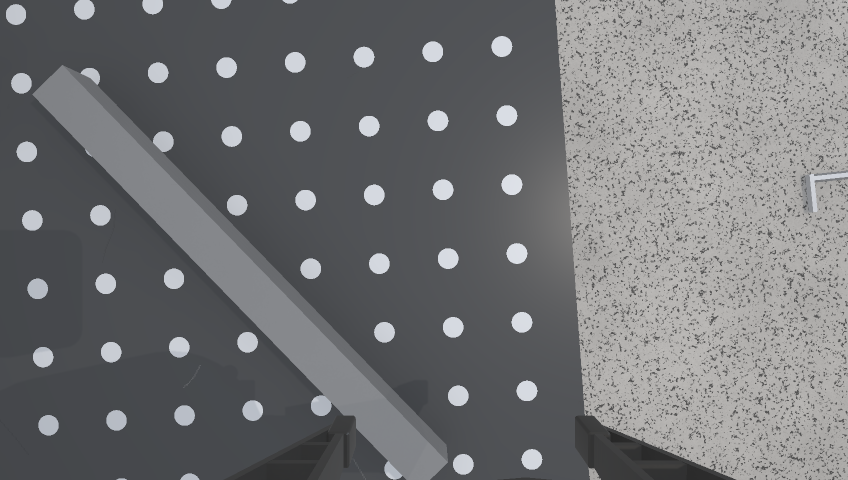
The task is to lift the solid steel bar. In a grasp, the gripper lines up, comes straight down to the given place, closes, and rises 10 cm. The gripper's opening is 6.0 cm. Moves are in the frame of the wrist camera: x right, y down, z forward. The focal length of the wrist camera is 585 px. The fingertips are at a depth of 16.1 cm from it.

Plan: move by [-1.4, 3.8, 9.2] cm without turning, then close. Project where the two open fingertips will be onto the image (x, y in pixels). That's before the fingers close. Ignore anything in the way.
[348, 449] and [487, 450]

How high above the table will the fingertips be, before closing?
1.3 cm

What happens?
It swings in the fingers, since they grip too far from its center of mass.
